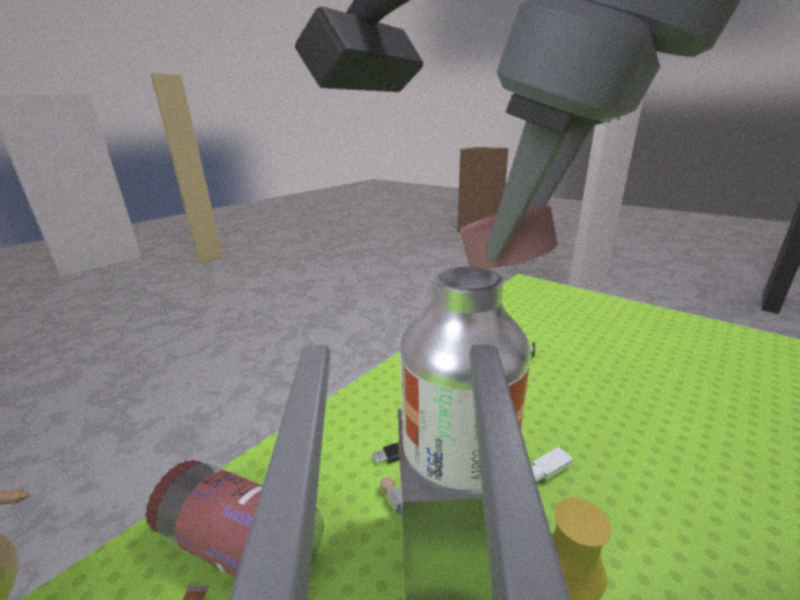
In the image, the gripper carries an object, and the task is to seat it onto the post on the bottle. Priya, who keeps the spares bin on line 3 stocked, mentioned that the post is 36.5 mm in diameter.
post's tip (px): (467, 277)
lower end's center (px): (511, 253)
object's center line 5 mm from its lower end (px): (509, 244)
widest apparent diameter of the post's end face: 69 px
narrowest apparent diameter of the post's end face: 25 px
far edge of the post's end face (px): (469, 265)
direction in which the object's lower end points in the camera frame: [0.28, 0.92, 0.26]
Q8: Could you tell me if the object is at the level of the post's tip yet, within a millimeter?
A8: no
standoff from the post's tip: 13.0 mm
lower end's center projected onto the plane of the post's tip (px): (509, 278)
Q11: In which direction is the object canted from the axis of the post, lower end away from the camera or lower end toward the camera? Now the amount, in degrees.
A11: toward, 5°
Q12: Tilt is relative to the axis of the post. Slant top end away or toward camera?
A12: toward
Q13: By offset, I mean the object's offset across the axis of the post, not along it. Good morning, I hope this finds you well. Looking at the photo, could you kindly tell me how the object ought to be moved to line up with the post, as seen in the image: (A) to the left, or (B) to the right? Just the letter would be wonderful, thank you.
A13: A
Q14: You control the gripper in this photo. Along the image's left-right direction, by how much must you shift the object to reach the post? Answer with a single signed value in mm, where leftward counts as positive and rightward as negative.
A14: +20.9 mm
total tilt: 17°
